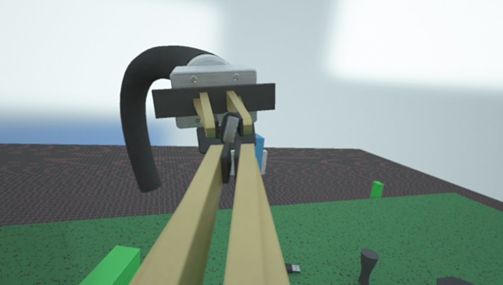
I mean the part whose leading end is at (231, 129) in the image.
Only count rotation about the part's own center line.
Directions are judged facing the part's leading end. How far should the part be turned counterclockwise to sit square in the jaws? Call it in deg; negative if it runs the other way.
17.7
